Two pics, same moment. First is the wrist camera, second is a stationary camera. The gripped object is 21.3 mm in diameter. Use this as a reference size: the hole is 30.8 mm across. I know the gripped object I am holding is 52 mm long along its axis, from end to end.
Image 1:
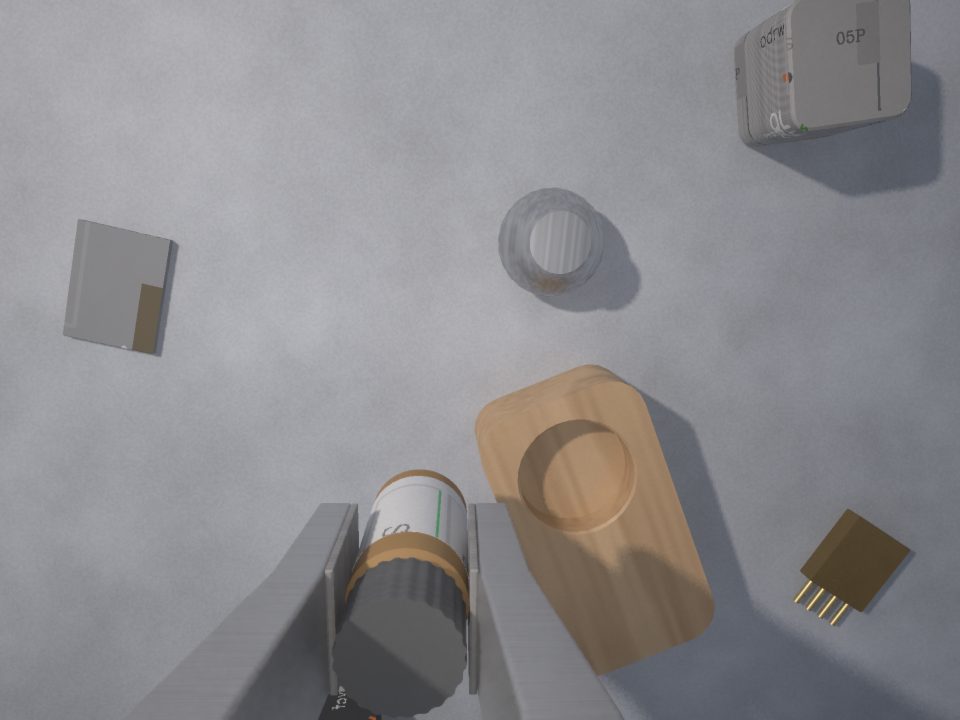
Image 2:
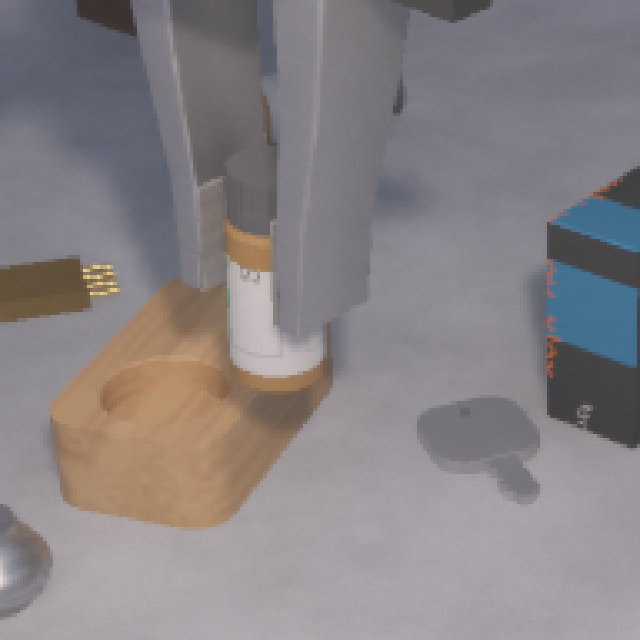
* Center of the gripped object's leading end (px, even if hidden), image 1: [420, 510]
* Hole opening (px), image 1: [577, 478]
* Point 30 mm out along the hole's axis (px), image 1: [608, 527]
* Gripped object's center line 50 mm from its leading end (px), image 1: [400, 649]
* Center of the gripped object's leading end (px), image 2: [278, 374]
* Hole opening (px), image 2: [164, 389]
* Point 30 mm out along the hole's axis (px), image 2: [152, 280]
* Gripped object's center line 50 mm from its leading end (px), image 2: [272, 175]
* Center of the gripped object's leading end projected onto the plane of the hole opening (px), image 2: [284, 448]
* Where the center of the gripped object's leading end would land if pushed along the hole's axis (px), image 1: [421, 478]
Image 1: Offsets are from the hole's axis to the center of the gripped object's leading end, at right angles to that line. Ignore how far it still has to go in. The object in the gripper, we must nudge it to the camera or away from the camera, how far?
Away from the camera, 12.2 mm.
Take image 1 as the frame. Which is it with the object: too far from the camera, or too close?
Too close to the camera, 12.2 mm.
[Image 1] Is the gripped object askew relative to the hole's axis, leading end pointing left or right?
Right
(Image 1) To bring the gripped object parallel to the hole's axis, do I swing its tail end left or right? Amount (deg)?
Right, 3°
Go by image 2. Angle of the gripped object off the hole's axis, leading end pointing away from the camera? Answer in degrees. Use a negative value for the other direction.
1
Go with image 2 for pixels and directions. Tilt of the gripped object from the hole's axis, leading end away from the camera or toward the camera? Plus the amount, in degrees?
Away, 1°
